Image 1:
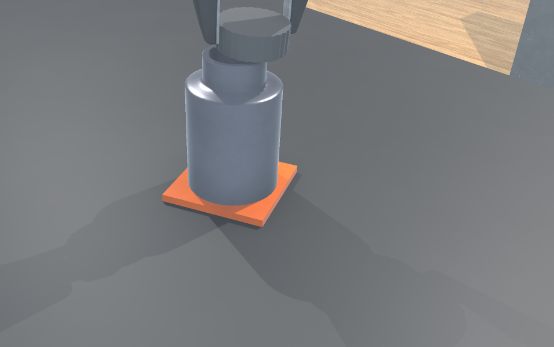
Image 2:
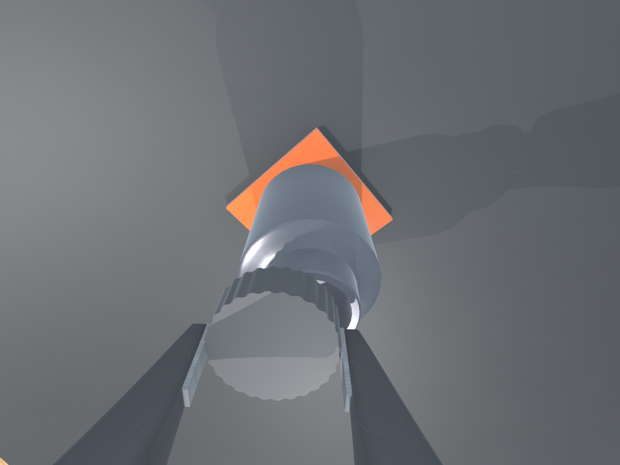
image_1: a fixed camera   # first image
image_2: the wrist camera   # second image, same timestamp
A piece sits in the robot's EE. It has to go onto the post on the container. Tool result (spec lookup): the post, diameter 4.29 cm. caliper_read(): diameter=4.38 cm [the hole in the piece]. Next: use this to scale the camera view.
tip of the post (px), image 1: [234, 53]
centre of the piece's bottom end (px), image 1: [251, 46]
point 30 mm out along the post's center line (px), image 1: [235, 8]
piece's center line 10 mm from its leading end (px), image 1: [252, 32]
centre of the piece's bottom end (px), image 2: [277, 320]
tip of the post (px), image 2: [309, 314]
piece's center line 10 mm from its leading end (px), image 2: [275, 336]
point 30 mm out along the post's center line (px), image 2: [308, 373]
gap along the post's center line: 0.4 cm
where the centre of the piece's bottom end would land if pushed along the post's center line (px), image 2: [278, 314]
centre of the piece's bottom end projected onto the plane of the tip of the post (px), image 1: [251, 51]
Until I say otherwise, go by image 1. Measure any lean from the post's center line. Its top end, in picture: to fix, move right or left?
left
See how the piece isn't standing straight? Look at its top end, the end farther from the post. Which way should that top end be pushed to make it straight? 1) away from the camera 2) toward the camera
1
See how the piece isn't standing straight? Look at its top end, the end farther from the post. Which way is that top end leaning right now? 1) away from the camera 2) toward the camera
2
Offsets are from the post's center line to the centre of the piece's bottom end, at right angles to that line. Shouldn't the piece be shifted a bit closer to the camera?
Yes
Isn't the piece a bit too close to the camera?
No
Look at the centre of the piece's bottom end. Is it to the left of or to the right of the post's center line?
right
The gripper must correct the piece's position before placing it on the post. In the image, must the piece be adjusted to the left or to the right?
To the left
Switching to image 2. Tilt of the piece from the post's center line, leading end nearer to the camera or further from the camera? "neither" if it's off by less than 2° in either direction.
further
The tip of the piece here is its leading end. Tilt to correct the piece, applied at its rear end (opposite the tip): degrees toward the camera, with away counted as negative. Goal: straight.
-4°
